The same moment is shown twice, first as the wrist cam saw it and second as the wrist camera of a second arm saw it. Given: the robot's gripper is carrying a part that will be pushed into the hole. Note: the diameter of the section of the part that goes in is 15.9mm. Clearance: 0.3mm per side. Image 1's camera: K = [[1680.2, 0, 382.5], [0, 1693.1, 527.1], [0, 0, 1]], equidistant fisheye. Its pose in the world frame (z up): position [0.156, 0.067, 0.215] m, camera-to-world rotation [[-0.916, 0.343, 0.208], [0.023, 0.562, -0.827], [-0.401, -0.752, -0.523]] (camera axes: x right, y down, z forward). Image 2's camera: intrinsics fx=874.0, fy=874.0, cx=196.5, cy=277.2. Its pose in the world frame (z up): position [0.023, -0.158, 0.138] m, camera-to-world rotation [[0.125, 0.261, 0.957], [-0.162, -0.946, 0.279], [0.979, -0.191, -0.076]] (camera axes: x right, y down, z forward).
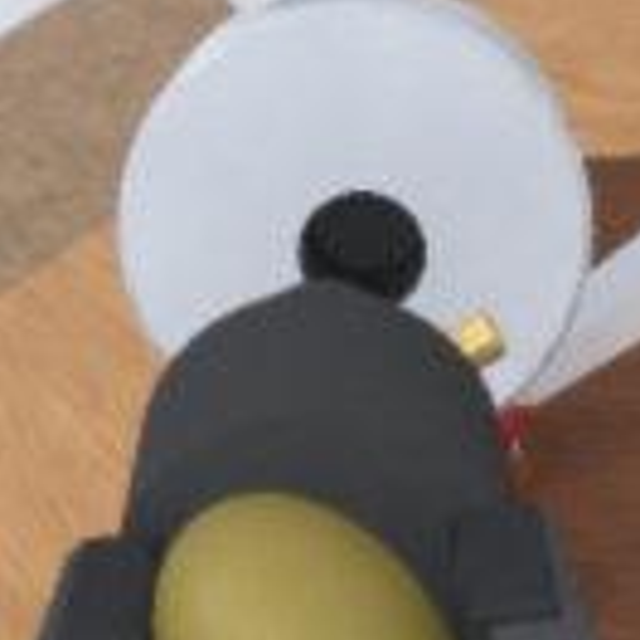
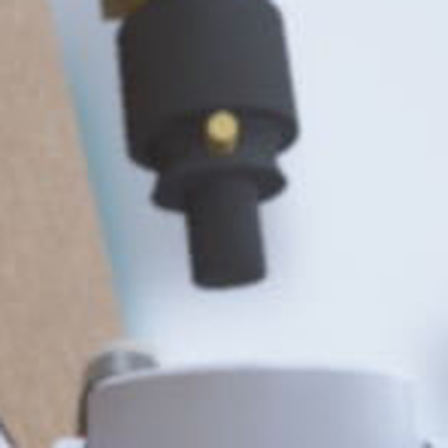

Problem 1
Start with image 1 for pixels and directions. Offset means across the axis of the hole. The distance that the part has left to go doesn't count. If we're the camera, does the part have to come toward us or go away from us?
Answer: toward us
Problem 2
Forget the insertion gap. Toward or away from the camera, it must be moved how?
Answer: Toward the camera
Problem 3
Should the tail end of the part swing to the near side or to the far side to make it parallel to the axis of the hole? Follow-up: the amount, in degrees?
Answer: 3.1° to the near side
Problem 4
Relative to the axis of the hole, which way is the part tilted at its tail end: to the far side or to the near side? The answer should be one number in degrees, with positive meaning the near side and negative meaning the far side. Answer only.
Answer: -3.1
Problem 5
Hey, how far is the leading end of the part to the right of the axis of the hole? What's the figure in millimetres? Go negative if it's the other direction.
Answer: -3.0
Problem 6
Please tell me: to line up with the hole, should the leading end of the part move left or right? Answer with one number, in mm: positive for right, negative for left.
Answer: 3.0
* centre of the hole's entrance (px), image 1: [361, 253]
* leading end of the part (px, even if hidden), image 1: [322, 338]
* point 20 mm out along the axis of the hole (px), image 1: [354, 304]
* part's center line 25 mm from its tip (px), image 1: [321, 435]
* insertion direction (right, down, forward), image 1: [0.04, -0.45, 0.89]
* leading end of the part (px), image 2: [230, 281]
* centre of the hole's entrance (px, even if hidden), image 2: [239, 387]
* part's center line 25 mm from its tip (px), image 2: [216, 168]
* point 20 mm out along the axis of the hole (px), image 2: [236, 287]
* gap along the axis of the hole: 22.6 mm
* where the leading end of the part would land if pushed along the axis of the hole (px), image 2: [233, 390]
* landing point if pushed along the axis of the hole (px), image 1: [334, 278]
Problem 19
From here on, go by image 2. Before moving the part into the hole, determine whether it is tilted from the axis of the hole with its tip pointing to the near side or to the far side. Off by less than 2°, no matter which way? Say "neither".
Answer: neither
